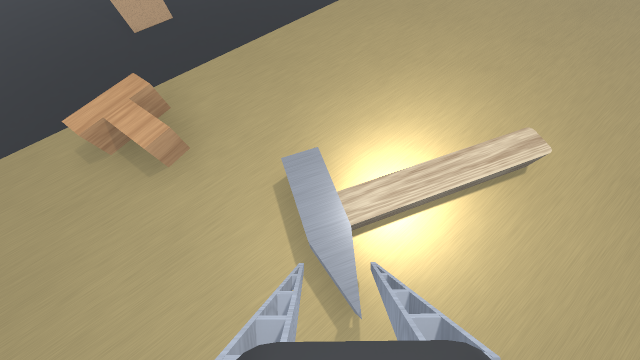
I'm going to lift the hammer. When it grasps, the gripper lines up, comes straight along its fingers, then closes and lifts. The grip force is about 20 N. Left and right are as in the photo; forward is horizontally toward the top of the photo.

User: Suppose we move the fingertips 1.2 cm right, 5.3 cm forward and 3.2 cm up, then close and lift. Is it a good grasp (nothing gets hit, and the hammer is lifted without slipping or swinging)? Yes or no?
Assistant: No

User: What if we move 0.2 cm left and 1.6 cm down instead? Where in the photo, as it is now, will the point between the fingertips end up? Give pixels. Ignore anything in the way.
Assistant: (332, 267)

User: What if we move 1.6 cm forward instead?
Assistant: (336, 241)

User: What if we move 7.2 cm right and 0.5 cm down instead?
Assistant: (439, 266)

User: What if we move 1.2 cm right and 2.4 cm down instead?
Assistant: (350, 268)

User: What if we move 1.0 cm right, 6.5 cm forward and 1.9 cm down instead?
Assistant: (344, 187)

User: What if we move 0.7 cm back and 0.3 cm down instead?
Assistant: (337, 277)
